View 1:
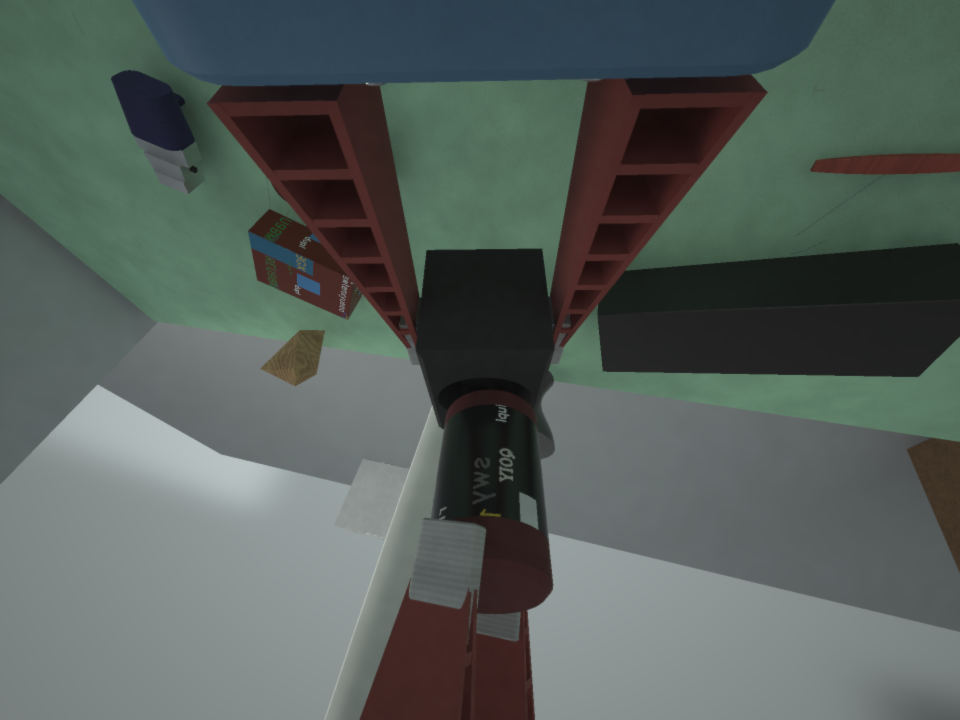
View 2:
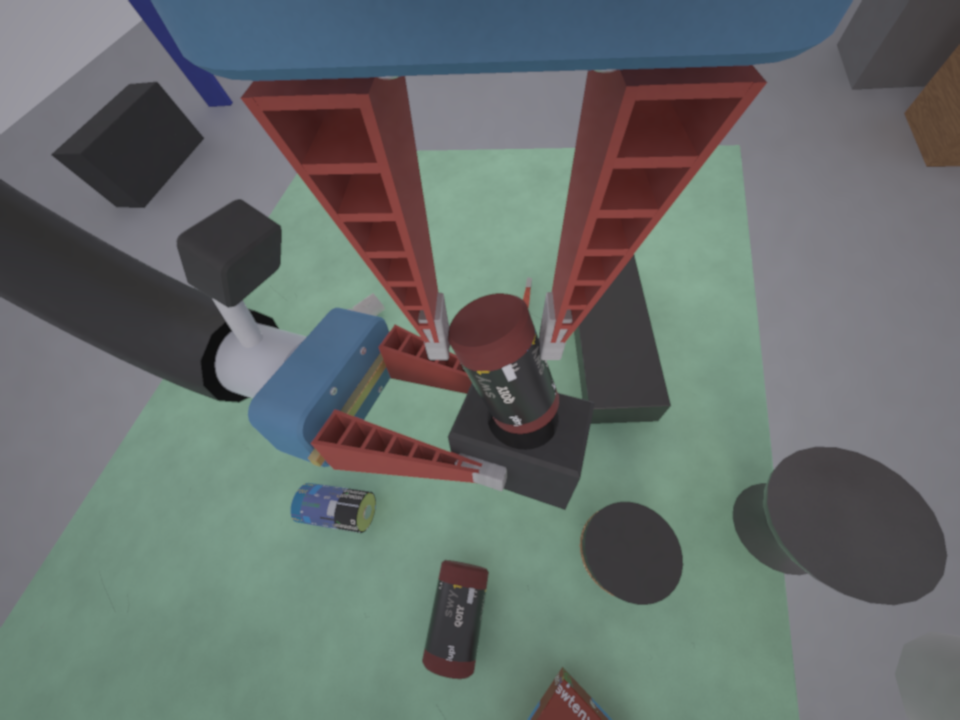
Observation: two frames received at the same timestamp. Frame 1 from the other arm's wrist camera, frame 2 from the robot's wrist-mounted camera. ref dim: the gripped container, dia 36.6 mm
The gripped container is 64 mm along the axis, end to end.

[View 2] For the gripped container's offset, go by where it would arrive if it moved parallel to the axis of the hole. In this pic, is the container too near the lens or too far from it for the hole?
Too far
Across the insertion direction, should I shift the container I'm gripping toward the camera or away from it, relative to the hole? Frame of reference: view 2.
I should shift it toward the camera.
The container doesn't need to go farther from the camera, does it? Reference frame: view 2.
No, it doesn't.
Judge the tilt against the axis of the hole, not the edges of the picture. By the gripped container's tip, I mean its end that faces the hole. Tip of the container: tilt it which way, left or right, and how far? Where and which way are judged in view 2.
20° to the left
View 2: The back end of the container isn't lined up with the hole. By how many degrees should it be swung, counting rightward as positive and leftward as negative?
+20°
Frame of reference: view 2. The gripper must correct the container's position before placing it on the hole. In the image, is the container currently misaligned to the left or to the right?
To the right
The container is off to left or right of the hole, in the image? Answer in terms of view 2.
Right
